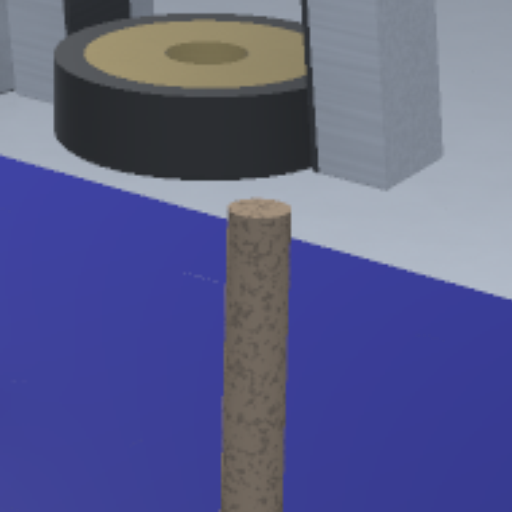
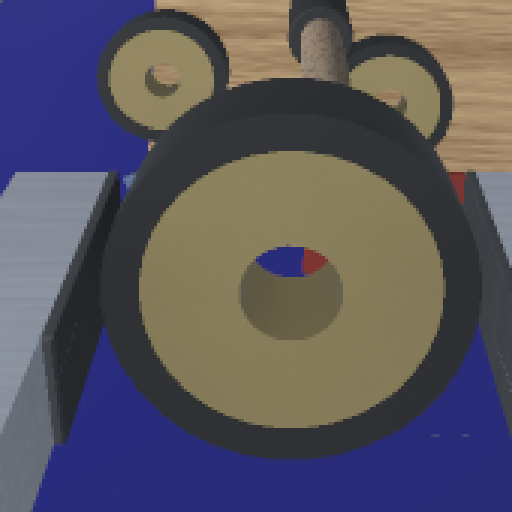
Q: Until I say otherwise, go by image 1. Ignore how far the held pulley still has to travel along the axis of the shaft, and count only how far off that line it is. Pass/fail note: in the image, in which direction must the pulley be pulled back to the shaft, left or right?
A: Right
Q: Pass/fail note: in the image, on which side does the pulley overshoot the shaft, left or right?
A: Left
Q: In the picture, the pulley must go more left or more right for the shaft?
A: More right
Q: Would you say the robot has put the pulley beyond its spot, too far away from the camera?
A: No
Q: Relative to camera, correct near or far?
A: Far
